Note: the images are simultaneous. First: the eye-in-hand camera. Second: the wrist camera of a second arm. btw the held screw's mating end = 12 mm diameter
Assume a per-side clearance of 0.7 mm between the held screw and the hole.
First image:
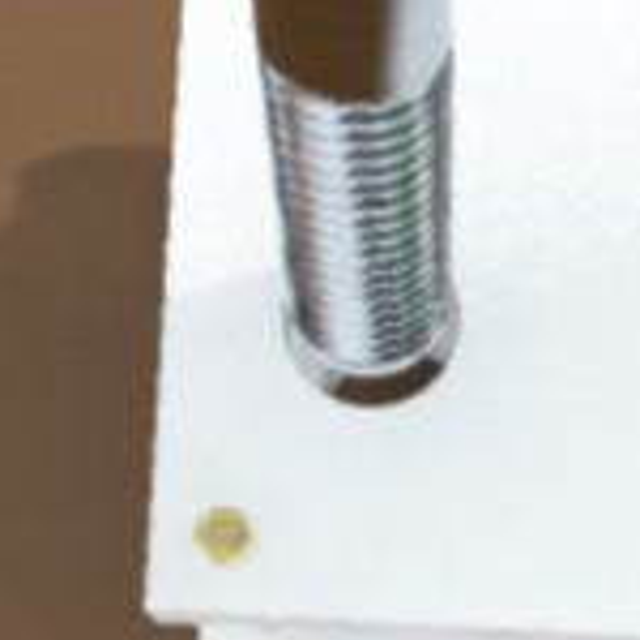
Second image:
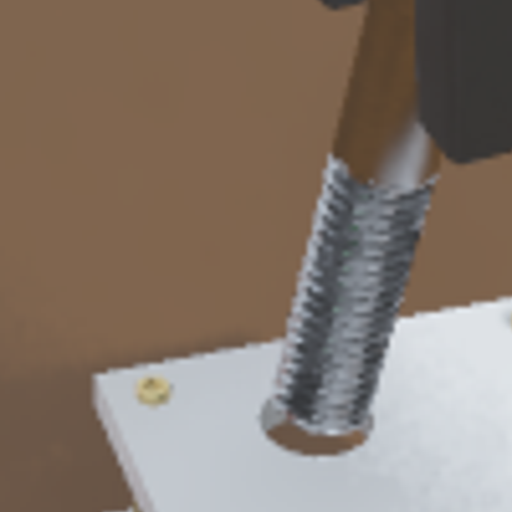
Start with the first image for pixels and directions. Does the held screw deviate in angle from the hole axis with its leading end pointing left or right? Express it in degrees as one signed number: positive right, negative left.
-6

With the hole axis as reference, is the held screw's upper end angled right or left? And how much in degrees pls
right, 6 degrees

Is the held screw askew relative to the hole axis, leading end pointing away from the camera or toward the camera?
toward

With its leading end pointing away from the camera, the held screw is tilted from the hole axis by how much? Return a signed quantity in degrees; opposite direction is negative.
-7

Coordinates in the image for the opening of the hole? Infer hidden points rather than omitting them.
(371, 319)

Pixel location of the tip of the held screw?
(369, 305)

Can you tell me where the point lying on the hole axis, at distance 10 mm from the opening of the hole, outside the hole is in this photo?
(357, 271)

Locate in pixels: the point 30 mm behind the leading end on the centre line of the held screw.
(356, 65)

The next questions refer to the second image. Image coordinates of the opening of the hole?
(316, 419)

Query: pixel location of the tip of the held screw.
(320, 403)

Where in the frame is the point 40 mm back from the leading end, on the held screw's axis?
(396, 117)

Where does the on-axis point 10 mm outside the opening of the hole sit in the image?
(320, 351)

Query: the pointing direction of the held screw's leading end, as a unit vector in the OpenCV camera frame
[-0.16, 0.74, 0.66]

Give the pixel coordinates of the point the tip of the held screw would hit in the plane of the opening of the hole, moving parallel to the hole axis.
(319, 419)

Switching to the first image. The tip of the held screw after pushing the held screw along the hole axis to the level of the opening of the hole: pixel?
(372, 316)
